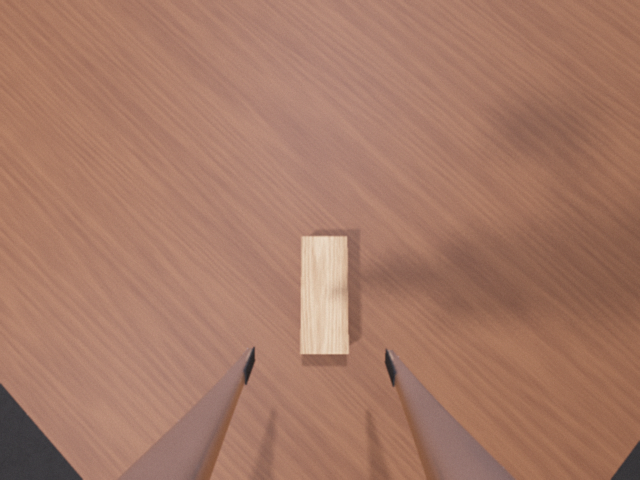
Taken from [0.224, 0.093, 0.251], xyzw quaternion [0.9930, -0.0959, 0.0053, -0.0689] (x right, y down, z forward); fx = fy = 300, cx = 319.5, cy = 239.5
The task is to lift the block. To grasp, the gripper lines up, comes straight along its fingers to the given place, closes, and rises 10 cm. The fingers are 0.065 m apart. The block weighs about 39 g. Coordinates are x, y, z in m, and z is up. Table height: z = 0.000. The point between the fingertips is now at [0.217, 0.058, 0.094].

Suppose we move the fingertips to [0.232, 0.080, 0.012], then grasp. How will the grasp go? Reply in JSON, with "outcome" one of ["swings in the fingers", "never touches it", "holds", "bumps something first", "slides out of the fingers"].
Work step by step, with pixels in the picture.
Open fingertips: [292, 295] and [375, 296]
Their height above the table: 0.012 m
Way in: clear.
The fingers overlap it by 0.012 m from their tips.
Width at the pads: 0.035 m
Once gripped, the pads press on it head-on.
Weight: about 39 g
Center of mass: [324, 293]
The pads can hold that.
Answer: {"outcome": "holds"}

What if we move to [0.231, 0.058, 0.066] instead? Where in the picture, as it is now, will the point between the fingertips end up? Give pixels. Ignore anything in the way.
[343, 338]

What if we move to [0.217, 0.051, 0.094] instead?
[322, 369]
